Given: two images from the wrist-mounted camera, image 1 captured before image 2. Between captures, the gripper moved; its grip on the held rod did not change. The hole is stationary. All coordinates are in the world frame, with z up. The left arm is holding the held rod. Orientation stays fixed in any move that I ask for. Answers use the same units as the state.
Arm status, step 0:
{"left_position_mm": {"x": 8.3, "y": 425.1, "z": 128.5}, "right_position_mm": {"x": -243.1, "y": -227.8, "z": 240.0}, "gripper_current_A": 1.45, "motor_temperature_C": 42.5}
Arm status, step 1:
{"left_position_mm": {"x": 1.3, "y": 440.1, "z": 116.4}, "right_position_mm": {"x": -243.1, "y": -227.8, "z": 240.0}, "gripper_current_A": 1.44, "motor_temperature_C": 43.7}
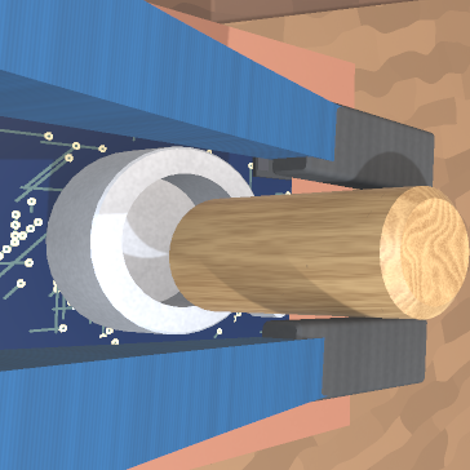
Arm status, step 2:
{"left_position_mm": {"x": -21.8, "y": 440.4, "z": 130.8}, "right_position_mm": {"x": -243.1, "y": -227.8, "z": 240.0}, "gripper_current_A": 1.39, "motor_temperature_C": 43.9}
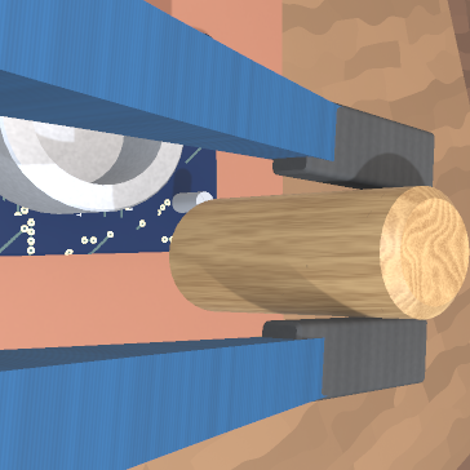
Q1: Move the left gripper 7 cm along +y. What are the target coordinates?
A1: {"x": -21.8, "y": 510.4, "z": 130.8}
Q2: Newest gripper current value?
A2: 1.39 A
